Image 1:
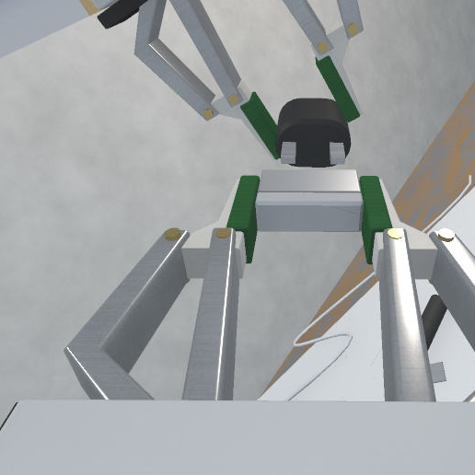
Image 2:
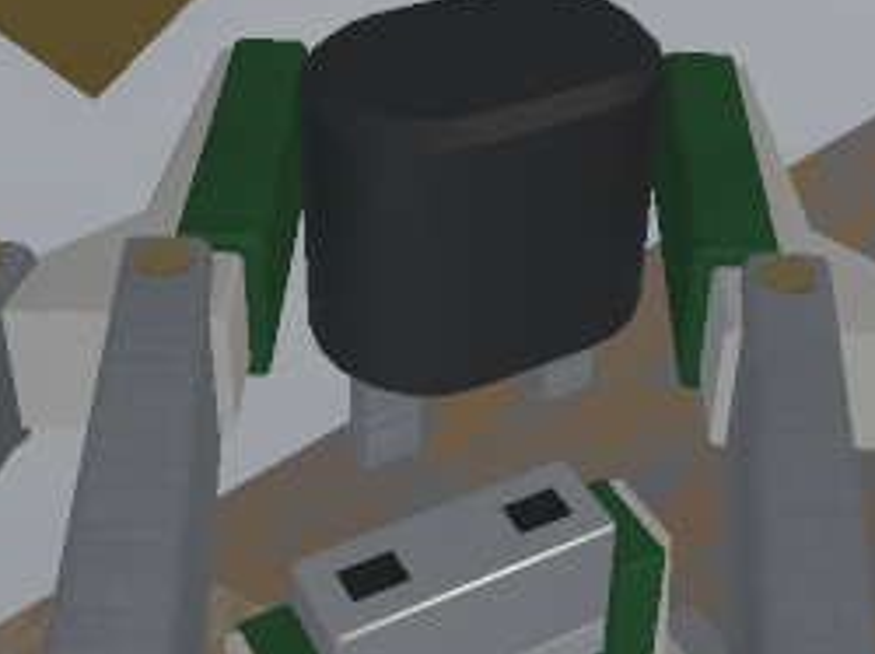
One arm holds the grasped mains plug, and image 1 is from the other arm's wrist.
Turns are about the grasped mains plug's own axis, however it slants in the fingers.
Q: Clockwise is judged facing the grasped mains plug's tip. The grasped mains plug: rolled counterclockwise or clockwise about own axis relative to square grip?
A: clockwise
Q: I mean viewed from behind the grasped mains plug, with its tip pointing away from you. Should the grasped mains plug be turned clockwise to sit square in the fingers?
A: yes
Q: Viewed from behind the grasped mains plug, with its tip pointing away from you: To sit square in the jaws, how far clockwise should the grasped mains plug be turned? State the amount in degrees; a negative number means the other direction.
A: 30
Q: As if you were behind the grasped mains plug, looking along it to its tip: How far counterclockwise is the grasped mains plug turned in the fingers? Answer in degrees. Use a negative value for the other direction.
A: 30
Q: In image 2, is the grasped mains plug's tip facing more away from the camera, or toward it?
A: away
